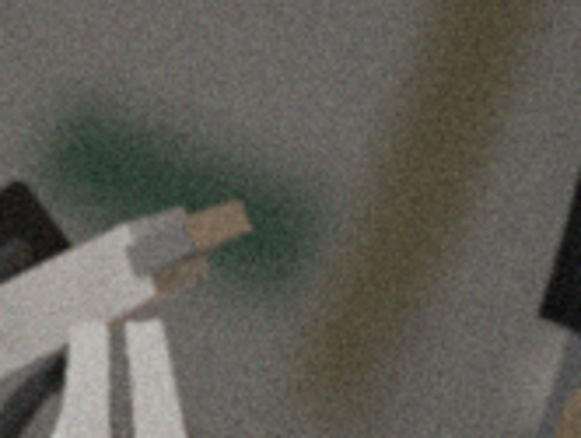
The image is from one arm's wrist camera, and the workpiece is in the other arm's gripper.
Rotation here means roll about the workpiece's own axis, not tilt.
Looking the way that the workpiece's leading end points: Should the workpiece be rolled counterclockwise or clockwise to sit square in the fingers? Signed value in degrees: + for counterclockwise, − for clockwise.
-19
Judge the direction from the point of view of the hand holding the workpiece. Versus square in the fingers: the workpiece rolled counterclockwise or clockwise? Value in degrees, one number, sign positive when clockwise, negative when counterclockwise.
-19
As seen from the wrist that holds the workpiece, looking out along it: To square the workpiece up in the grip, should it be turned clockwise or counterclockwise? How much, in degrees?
19° clockwise
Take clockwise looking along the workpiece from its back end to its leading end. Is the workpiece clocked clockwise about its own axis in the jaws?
No
